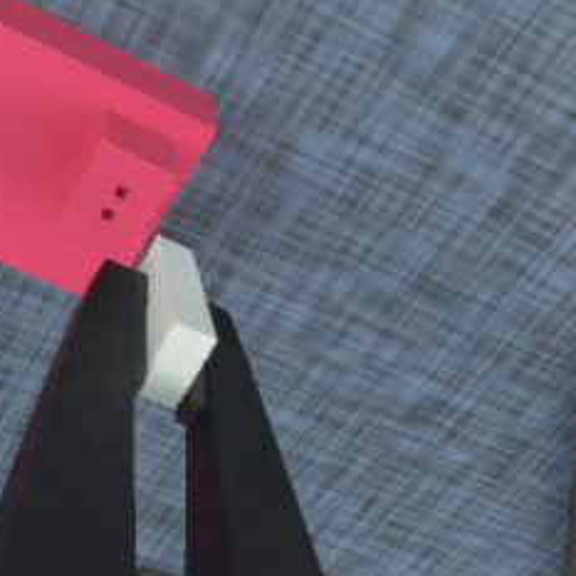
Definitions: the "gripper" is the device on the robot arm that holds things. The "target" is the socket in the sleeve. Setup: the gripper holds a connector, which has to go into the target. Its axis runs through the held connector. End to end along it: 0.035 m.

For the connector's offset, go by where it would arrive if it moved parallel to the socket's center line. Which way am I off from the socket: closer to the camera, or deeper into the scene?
Deeper into the scene.

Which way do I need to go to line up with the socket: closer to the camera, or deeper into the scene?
Closer to the camera.

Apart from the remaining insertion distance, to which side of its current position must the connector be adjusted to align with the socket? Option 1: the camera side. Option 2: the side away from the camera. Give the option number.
1

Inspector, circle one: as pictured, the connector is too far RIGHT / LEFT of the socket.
Right

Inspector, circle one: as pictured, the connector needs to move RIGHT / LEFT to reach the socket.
Left

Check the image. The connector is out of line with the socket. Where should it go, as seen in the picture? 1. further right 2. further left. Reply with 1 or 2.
2

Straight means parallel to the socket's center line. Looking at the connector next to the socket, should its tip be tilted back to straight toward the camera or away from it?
Its tip should be tilted back toward the camera.

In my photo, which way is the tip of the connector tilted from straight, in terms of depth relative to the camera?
Away from the camera

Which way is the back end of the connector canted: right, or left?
It's canted right.
